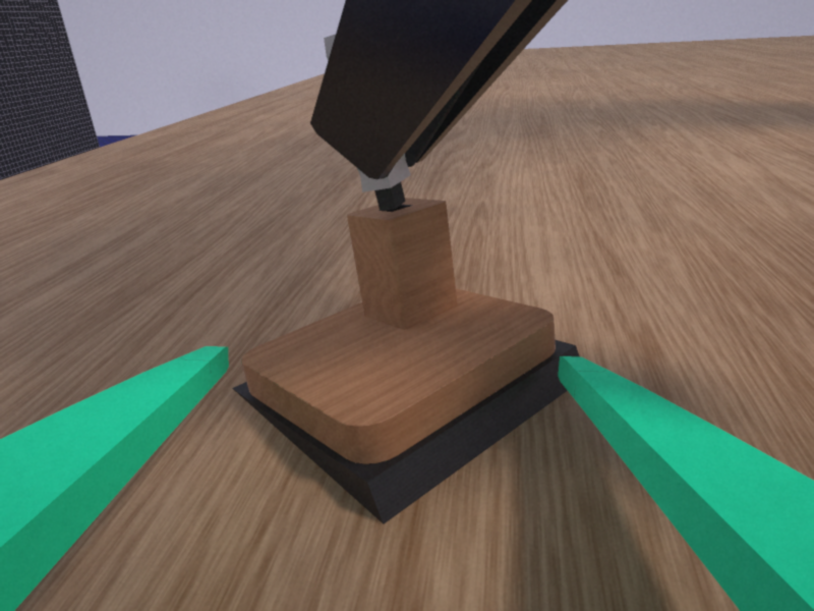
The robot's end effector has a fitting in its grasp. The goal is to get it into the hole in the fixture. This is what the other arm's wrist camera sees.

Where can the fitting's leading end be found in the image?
(392, 206)

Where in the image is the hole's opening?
(396, 207)

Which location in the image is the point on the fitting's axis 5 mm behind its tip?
(387, 183)

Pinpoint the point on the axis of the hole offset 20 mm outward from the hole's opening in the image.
(383, 118)

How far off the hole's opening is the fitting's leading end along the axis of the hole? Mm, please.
2 mm

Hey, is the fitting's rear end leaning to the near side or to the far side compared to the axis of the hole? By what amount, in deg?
0°

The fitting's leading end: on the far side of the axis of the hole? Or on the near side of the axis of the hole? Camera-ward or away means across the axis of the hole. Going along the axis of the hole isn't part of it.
Near side

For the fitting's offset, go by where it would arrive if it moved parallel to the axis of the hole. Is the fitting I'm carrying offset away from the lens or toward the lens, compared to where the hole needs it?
It's offset toward the lens.

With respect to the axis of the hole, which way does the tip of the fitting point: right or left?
Right

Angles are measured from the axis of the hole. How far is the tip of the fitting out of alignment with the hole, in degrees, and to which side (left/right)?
6 degrees, right

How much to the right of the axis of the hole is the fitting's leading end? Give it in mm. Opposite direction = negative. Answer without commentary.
-1

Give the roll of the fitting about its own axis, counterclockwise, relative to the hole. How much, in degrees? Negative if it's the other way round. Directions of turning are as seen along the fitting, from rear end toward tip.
25

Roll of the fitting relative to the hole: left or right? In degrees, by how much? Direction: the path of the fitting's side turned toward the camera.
25° right
